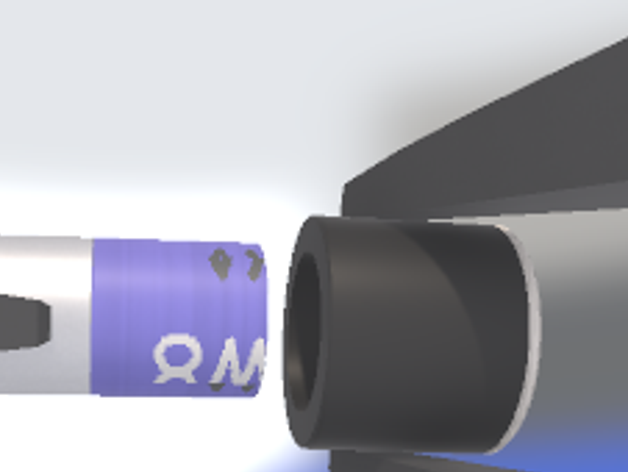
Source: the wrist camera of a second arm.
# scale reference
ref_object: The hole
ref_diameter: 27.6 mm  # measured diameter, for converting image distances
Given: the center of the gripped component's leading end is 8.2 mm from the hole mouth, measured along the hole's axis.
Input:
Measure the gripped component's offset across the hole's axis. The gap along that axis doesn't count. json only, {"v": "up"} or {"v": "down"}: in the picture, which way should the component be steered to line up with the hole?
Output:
{"v": "down"}

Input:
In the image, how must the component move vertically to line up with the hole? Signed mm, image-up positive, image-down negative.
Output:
-1.5 mm

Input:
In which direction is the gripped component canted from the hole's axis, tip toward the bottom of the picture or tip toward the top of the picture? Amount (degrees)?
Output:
1.0° up

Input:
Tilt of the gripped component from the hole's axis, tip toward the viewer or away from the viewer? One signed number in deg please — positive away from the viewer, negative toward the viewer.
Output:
0.9

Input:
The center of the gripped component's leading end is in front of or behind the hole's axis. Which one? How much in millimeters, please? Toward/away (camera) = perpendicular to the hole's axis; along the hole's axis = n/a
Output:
Unclear from this view: probably between 4.0 mm in front and 6.0 mm behind. I'd look again from closer, or from another side.
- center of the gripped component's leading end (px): [256, 321]
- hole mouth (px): [302, 332]
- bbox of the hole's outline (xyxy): [287, 250, 321, 413]
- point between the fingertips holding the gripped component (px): [55, 322]
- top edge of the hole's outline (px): [306, 250]
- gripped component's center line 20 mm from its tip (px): [135, 318]
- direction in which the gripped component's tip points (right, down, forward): [0.99, 0.02, 0.11]
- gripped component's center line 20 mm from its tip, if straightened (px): [135, 315]
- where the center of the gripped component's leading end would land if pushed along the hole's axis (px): [304, 323]
